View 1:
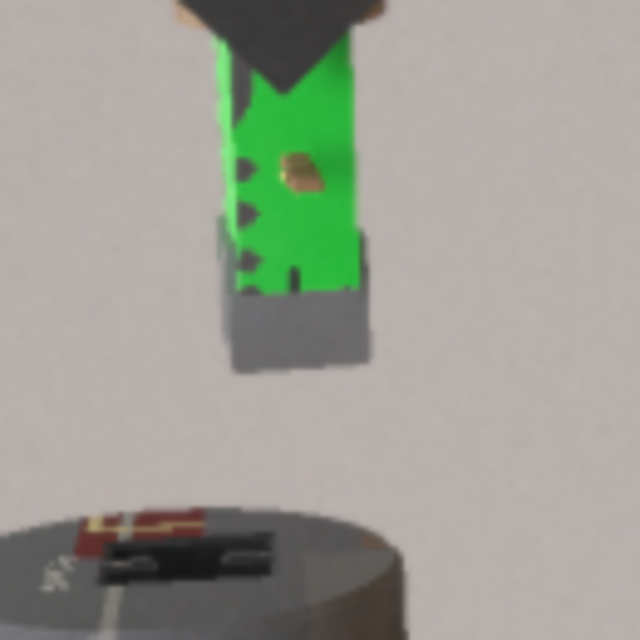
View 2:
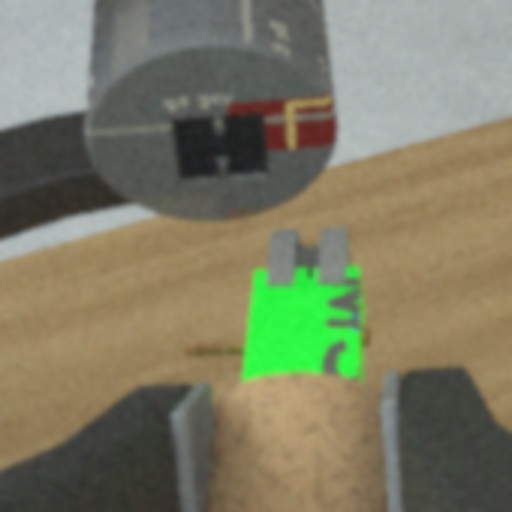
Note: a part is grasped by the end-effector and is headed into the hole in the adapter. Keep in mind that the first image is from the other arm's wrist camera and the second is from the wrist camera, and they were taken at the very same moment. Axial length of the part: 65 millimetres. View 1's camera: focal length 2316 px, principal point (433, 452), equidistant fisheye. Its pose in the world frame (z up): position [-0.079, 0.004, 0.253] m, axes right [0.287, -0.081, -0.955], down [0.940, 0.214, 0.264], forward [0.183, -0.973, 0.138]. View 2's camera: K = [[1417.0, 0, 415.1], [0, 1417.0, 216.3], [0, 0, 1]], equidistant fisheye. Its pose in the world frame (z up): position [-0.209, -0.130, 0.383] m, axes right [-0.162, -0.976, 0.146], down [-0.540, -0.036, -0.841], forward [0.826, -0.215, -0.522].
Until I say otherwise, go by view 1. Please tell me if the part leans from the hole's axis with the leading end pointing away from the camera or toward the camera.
away
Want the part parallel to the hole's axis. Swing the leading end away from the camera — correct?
no
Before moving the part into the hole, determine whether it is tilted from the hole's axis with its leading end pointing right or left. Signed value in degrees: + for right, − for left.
0.1
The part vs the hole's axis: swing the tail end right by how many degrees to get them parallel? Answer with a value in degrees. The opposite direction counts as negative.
0.1
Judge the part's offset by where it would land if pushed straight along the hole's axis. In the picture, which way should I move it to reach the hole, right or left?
left
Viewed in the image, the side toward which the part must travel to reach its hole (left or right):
Left
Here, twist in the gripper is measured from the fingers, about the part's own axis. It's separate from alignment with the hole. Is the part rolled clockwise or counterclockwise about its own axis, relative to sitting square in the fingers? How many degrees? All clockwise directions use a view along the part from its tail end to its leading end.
0.0°
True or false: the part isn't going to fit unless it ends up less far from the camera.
True
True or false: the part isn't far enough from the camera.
False
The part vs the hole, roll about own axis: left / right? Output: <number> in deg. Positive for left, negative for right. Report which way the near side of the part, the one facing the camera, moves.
-4.1
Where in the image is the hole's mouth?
(188, 558)
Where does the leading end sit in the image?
(294, 351)
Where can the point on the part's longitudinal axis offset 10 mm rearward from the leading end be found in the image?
(288, 214)
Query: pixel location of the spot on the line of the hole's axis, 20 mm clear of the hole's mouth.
(170, 263)
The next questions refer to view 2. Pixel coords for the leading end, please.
(313, 252)
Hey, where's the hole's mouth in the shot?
(221, 149)
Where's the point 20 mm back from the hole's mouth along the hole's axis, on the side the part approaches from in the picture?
(225, 266)
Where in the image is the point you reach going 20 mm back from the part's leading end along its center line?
(304, 378)
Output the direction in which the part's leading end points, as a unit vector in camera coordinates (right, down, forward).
[0.00, -0.74, 0.68]
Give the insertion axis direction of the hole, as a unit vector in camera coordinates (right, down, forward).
[-0.12, -0.73, 0.67]
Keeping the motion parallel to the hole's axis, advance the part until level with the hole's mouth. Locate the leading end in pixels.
(306, 186)
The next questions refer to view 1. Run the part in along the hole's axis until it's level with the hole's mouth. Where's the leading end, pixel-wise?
(303, 513)
